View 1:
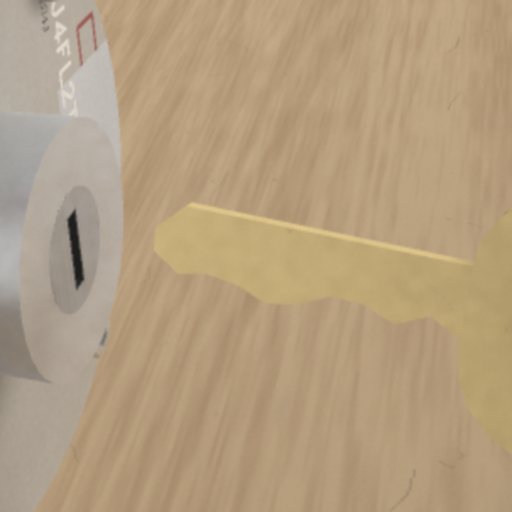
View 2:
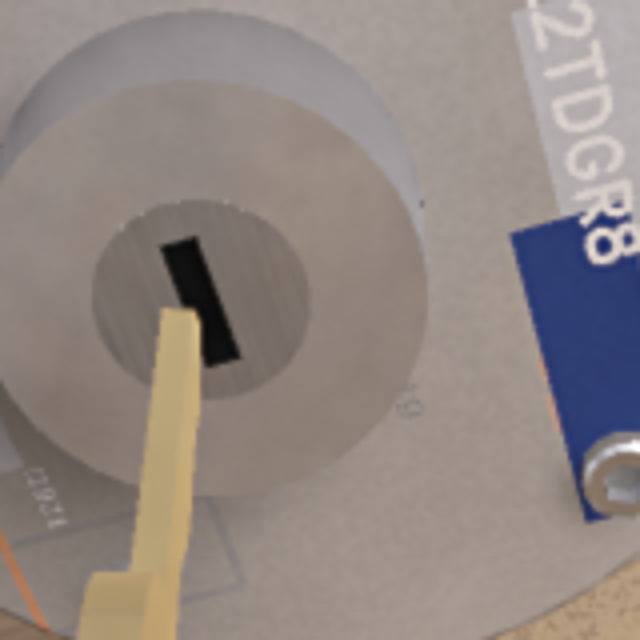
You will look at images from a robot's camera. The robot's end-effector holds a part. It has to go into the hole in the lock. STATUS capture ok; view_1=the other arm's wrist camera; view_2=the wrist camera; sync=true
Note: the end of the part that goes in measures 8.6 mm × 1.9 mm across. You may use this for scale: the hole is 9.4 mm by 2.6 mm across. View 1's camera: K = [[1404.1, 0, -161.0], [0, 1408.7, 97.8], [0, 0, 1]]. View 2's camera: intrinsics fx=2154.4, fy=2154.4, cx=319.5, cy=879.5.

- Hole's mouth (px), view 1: (75, 249)
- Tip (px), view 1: (157, 236)
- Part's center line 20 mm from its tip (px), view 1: (345, 279)
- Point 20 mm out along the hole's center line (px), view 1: (252, 271)
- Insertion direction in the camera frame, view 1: [-0.85, -0.06, 0.53]
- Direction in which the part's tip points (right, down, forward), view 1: [-0.83, -0.16, 0.53]
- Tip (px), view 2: (184, 340)
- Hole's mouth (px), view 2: (201, 303)
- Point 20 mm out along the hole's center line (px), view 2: (186, 466)
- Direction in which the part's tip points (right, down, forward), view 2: [0.02, -0.75, 0.66]
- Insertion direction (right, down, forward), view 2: [0.00, -0.68, 0.73]
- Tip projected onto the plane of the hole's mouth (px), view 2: (192, 266)
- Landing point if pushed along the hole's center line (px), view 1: (73, 227)
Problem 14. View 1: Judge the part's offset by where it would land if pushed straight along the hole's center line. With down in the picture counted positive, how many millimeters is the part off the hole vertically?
-2 mm
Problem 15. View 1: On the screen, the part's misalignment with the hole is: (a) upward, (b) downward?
(a) upward
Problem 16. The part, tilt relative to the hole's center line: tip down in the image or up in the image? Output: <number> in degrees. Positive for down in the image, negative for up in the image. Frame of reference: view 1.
-6.1
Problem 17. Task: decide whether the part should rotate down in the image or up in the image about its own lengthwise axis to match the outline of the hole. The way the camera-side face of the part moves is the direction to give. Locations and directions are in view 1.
Down
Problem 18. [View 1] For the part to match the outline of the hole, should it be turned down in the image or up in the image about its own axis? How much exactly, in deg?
17.2° down
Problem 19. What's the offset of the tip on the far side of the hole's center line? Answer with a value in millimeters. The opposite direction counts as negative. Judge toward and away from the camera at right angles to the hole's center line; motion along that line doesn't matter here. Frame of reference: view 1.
-1
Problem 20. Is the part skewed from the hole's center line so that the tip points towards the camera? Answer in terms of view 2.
Yes
